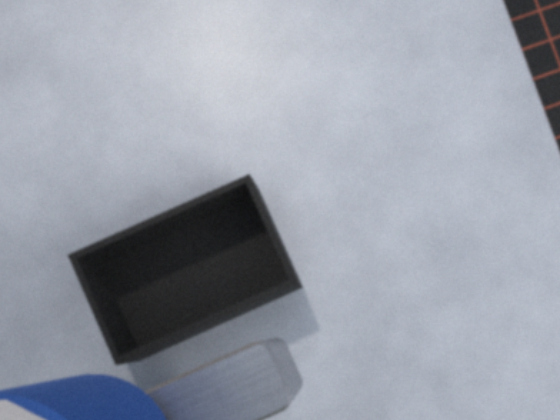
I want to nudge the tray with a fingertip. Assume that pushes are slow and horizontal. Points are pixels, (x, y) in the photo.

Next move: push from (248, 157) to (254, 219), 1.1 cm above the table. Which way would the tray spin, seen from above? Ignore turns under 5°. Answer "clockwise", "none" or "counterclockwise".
clockwise
